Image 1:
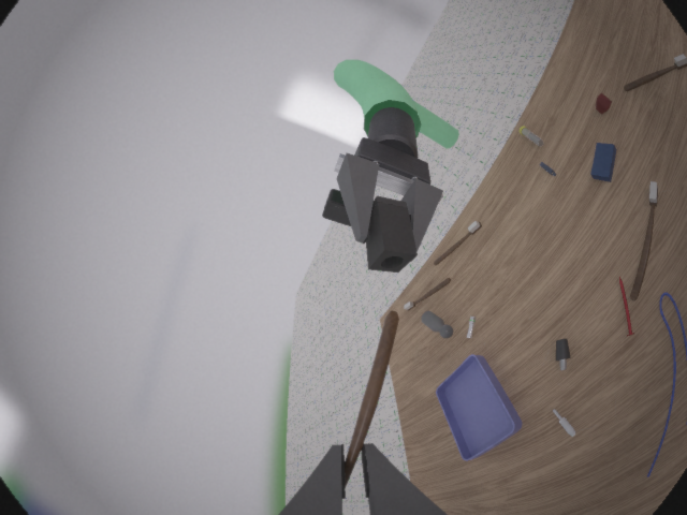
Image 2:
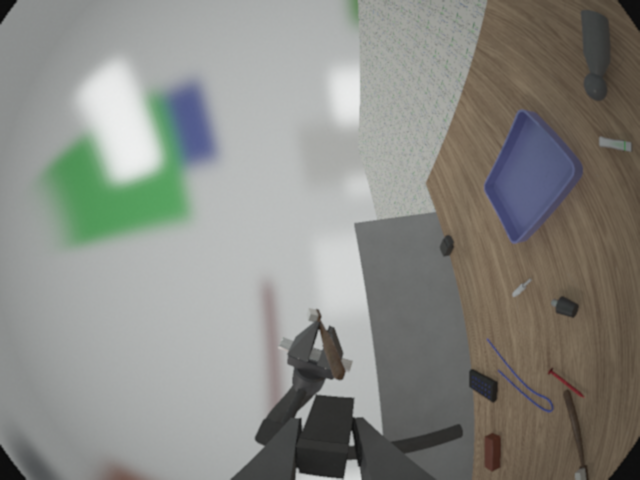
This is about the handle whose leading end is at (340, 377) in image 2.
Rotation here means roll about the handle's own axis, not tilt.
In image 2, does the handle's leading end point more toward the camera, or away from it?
toward
